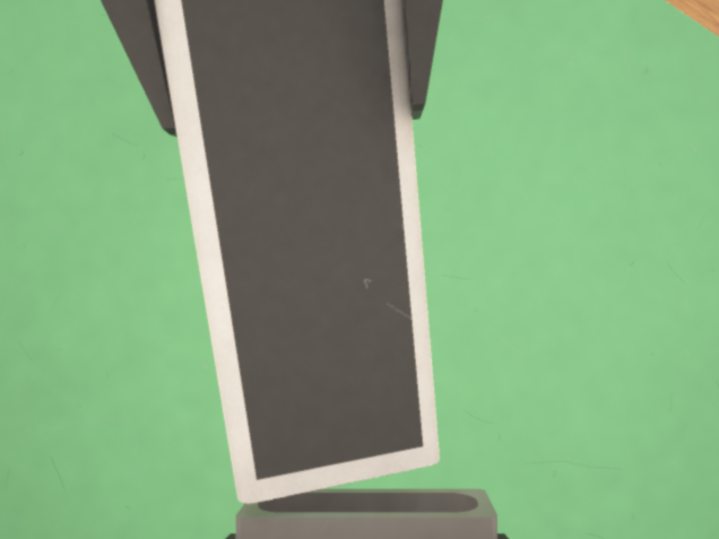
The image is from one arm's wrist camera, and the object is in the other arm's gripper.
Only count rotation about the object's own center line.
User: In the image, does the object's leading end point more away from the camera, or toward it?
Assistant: Away
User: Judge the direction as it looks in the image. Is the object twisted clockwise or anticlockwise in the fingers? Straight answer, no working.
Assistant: Anticlockwise
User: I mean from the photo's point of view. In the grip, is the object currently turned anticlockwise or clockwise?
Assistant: Anticlockwise
